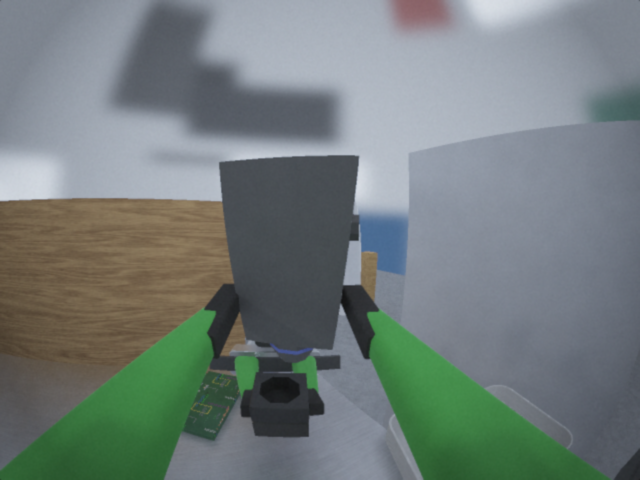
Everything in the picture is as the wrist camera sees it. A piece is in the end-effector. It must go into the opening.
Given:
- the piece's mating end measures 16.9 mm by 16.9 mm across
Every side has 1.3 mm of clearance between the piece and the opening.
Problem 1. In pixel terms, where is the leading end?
x=293, y=355

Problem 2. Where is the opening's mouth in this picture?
x=279, y=389

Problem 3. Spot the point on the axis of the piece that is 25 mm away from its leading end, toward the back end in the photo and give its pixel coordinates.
x=292, y=298

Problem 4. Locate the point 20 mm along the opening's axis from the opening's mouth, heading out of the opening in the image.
x=277, y=358

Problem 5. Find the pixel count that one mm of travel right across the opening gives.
2.0

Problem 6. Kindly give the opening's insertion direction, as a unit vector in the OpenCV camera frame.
[-0.03, 0.99, 0.17]

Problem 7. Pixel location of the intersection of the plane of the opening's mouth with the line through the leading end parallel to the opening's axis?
x=295, y=401

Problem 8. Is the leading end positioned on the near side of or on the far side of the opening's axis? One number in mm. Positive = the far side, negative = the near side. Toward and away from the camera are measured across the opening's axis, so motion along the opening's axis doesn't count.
-9

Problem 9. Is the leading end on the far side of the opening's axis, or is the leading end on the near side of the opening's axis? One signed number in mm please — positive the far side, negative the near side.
-9

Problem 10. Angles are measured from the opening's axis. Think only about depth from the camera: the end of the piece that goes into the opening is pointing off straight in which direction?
Toward the camera

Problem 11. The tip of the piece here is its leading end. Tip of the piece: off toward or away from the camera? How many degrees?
Toward, 4°
